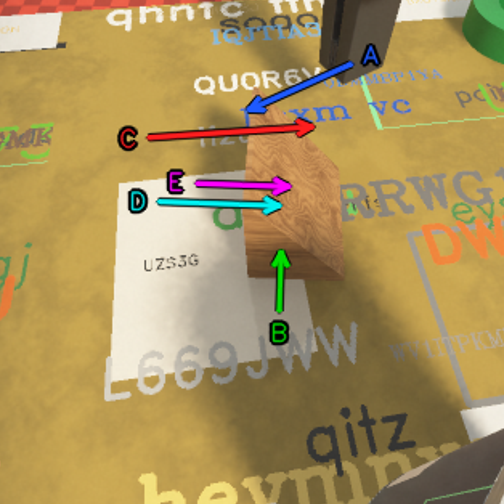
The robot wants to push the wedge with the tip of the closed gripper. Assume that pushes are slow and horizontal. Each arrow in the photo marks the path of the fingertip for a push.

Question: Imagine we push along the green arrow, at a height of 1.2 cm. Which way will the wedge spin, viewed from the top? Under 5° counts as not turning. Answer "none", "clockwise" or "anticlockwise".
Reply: none

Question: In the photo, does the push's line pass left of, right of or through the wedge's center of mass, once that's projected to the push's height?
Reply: Through it

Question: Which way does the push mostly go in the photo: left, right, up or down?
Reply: up

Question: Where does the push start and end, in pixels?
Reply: From [279, 310] to [281, 252]
